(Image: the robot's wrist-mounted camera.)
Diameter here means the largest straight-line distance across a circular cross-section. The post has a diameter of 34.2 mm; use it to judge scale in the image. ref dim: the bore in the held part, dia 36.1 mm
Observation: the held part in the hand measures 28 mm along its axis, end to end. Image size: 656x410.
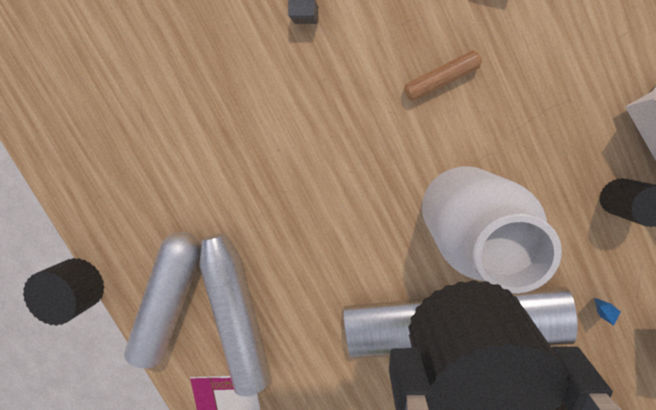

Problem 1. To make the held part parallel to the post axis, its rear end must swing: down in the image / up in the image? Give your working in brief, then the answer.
Leading end at (465, 326)
20 mm back along its center line: (486, 372)
If it were straight, that would be at (480, 359)
The difference has a component of 13.9 px down in the image
At about 2.85 px/mm, that's 13.9 / 2.85 = 4.9 mm
Its rear end leans asin(4.9 / 20) = 14° that way, so its leading end points up in the image
Answer: Up

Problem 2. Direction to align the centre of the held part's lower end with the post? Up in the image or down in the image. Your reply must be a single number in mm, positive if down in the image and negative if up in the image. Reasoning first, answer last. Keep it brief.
Leading end at (465, 326), post at (517, 255)
Gap along the axis ≈ 23.3 mm
Pushed straight on, it lands at (452, 297)
Its miss has a component of 45.4 px down in the image
Scale that way ≈ 2.27 px/mm
Offset = 45.4 / 2.27 = 20.0 mm
Answer: -20.0

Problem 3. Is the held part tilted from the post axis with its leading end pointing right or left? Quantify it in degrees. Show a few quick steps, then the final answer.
Leading end at (465, 326)
20 mm back along its center line: (486, 372)
If it were straight, that would be at (480, 359)
The difference has a component of 7.9 px right
At about 3.33 px/mm, that's 7.9 / 3.33 = 2.4 mm
Its rear end leans asin(2.4 / 20) = 7° that way, so its leading end points left
Answer: Left, 7°

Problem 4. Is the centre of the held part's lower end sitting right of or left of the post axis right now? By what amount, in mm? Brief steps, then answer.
Leading end at (465, 326), post at (517, 255)
Gap along the axis ≈ 23.3 mm
Pushed straight on, it lands at (452, 297)
Its miss has a component of 61.0 px left
Scale that way ≈ 2.51 px/mm
Offset = 61.0 / 2.51 = 24.3 mm
Answer: Left, 24.3 mm
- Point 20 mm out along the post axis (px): (538, 274)
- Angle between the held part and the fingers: 0°
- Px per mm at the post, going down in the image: 2.4
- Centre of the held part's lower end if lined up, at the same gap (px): (542, 277)
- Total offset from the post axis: 31.5 mm
